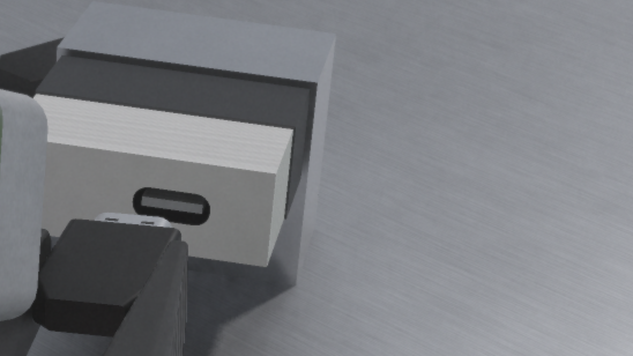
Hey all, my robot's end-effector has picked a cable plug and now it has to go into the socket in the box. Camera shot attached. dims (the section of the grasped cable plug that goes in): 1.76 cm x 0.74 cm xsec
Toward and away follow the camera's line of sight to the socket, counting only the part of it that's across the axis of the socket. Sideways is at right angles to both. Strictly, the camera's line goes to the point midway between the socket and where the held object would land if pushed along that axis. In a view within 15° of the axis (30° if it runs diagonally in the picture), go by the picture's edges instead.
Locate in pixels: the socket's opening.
(171, 206)

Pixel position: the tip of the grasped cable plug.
(133, 230)

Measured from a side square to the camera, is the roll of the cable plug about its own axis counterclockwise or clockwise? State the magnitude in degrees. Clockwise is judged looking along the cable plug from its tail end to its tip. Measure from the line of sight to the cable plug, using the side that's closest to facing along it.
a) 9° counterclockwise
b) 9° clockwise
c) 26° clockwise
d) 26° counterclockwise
d

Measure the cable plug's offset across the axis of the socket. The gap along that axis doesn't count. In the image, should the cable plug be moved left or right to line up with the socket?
Right

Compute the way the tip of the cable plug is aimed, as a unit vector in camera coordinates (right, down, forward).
[0.15, -0.38, 0.91]

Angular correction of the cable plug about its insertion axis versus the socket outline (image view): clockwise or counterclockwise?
clockwise

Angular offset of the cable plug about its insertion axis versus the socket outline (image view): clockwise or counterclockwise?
counterclockwise

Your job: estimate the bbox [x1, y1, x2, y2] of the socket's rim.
[132, 187, 210, 225]

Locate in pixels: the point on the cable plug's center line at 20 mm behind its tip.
(112, 268)

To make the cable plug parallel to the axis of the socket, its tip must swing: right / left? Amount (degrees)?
1° left

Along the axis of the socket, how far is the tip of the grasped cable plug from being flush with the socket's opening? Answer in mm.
30.2 mm

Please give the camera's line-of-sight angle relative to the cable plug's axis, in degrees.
26

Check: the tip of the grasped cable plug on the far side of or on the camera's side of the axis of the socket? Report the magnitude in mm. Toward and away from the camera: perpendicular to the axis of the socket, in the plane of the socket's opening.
5.0 mm to the camera's side

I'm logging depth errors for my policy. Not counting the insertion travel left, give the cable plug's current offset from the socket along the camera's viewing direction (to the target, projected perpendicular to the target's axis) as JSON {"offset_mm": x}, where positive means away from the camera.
{"offset_mm": -5.0}
